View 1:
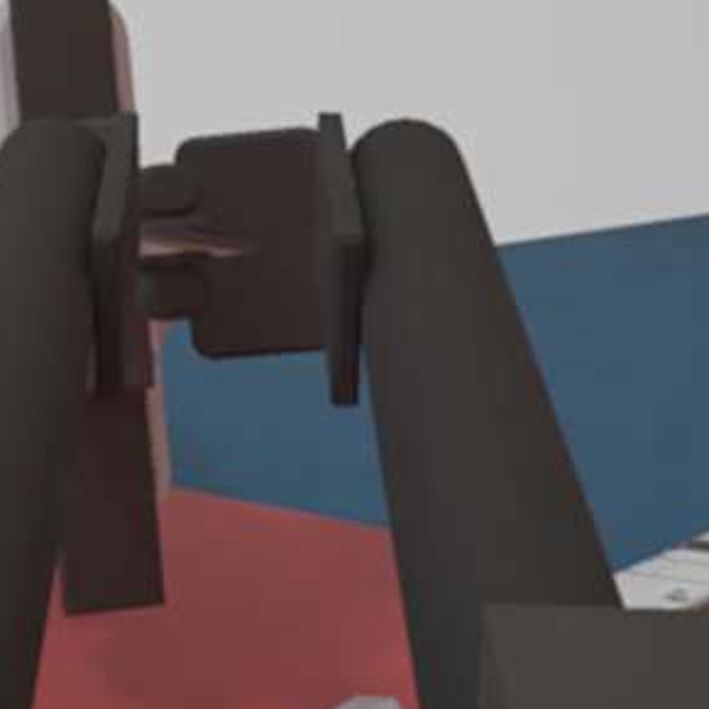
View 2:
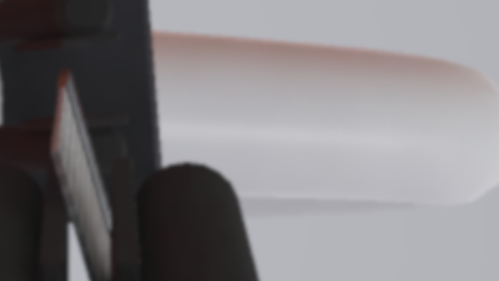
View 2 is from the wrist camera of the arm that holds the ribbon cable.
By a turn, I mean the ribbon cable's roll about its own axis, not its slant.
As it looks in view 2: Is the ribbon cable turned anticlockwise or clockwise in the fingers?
anticlockwise
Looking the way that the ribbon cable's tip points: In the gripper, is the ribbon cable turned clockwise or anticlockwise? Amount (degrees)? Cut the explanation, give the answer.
16° anticlockwise
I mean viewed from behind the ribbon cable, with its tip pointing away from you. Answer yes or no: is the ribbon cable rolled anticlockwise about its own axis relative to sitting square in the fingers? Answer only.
yes
